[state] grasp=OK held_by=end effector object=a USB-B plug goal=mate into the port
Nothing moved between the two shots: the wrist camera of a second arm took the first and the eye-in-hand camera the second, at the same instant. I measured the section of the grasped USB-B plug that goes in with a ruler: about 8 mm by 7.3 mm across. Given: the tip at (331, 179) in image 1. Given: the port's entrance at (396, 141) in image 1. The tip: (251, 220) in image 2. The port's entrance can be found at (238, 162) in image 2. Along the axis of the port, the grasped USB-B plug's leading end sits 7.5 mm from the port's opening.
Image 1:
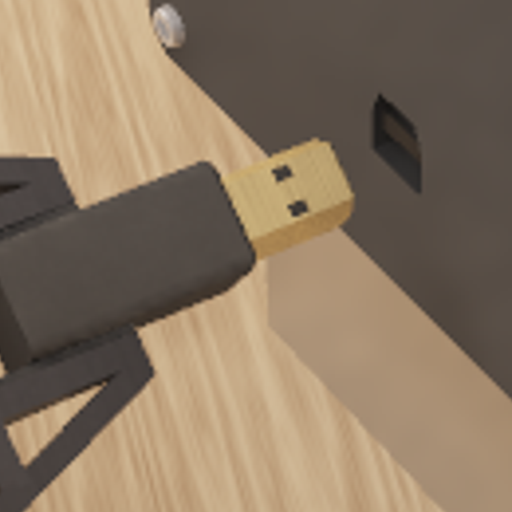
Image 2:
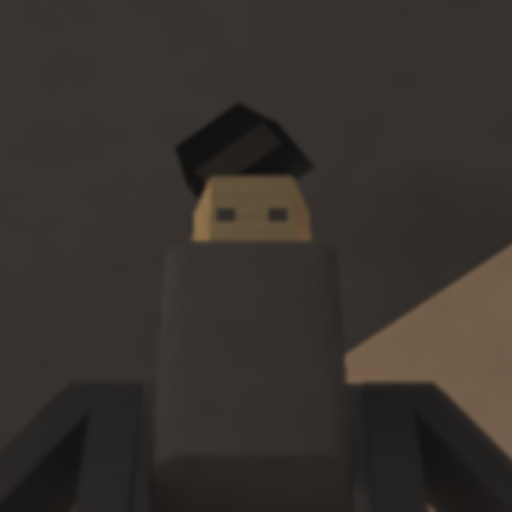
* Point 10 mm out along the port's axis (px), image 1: (308, 179)
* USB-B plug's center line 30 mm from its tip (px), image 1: (46, 295)
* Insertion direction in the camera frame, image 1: [0.83, -0.42, 0.38]
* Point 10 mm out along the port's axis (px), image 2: (241, 226)
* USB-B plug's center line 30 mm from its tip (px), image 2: (251, 482)
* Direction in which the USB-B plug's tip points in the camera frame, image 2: [0.00, -0.47, 0.88]
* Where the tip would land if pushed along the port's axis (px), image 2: (249, 172)
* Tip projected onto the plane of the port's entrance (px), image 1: (397, 151)
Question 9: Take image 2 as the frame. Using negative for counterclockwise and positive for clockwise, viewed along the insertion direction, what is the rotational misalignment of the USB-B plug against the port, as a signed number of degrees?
+37.6°
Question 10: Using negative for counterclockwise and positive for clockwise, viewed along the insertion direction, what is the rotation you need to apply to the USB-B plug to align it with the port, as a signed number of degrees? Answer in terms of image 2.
-37.6°
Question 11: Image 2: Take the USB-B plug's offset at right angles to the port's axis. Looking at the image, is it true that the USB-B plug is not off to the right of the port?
No
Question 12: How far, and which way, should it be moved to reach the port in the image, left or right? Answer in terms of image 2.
0.8 mm left
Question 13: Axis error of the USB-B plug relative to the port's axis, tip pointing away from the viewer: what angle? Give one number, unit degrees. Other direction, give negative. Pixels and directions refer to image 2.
-1.6
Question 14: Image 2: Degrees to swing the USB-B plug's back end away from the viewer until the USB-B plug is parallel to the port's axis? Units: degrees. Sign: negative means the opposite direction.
-1.6
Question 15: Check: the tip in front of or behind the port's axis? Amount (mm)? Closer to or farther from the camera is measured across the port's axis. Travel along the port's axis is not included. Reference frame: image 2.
Behind, 0.9 mm
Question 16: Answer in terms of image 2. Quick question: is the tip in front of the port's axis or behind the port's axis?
Behind
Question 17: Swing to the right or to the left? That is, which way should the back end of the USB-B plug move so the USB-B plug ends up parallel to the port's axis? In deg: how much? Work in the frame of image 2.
Right, 1.5 deg
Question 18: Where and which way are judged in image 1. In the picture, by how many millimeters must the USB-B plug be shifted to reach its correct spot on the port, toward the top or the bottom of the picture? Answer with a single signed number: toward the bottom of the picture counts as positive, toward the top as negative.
-0.9 mm
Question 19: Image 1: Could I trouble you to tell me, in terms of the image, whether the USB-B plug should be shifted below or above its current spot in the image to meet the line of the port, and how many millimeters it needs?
Above, 0.9 mm
